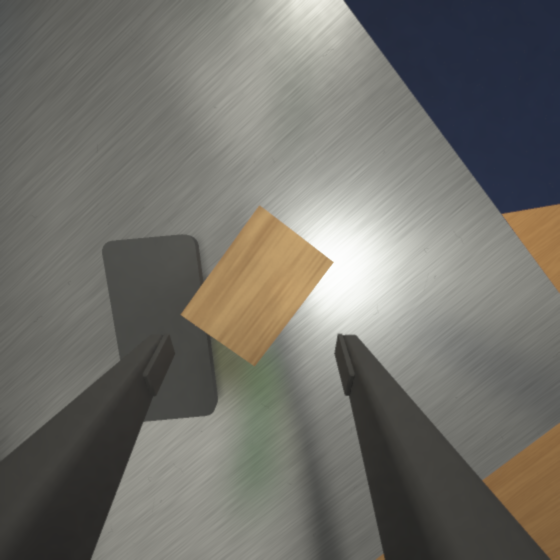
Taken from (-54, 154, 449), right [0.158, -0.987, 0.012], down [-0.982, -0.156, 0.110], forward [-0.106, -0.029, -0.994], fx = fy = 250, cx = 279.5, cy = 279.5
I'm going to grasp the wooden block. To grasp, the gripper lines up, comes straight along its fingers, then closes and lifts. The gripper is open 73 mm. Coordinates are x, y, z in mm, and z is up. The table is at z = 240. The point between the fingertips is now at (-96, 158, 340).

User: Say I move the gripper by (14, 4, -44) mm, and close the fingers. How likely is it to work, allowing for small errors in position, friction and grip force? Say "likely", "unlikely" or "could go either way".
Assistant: unlikely
